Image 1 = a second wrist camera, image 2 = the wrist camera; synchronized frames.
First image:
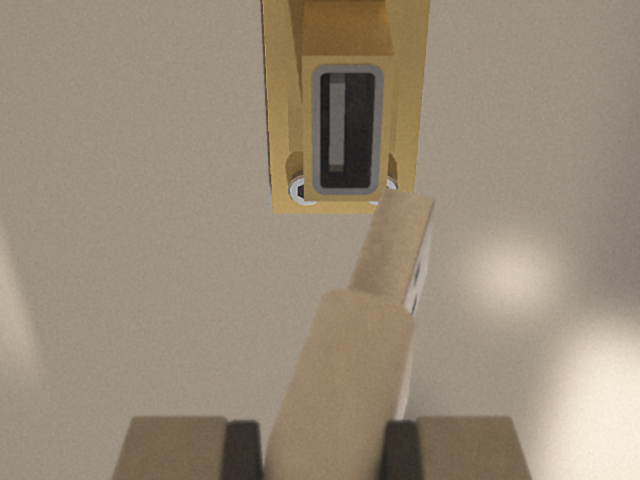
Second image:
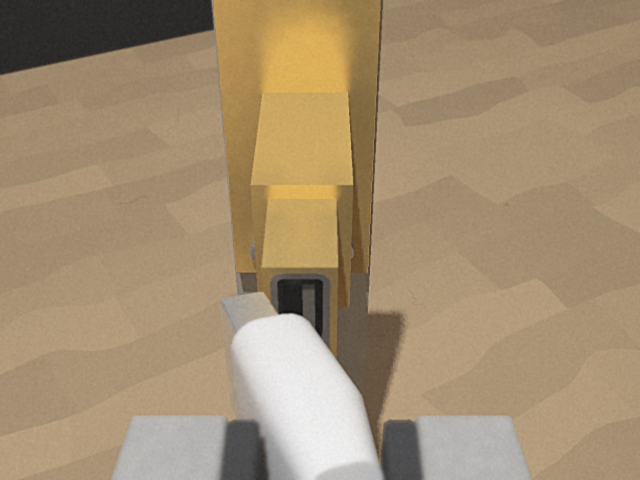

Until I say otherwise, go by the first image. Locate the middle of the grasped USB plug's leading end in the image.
(406, 232)

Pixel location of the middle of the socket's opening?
(346, 133)

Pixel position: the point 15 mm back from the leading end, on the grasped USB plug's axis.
(359, 380)

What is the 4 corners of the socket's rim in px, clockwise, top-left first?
(319, 72), (375, 72), (370, 188), (319, 188)

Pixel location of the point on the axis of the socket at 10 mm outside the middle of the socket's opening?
(349, 192)

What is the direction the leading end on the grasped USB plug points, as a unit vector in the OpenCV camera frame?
[0.31, -0.79, 0.53]

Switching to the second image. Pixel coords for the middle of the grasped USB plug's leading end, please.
(246, 348)

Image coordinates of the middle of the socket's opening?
(300, 320)

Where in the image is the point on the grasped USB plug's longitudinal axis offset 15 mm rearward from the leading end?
(286, 427)

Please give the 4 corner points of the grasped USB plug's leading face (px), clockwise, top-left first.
(218, 298), (263, 290), (272, 395), (229, 404)

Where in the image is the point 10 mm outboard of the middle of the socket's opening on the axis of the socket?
(298, 387)

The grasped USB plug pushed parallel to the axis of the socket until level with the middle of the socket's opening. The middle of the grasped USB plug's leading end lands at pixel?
(252, 288)

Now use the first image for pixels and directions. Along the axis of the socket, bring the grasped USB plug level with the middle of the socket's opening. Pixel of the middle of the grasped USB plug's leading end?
(398, 176)

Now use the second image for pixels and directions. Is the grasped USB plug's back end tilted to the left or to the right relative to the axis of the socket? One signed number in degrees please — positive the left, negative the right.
-16

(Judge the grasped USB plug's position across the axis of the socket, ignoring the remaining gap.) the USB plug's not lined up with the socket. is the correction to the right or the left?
to the right

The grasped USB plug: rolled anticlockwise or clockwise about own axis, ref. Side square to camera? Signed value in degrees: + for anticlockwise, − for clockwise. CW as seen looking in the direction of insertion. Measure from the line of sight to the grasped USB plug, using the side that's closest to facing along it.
-19

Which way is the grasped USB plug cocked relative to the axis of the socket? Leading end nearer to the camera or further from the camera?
further

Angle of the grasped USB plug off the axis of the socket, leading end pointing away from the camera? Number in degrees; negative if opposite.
20

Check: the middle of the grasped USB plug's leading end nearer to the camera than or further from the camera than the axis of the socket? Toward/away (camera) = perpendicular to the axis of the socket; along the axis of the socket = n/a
nearer

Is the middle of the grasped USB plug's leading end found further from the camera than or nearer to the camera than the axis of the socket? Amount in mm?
4.4 mm nearer

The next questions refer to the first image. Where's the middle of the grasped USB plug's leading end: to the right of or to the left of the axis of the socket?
right

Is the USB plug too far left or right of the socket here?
right
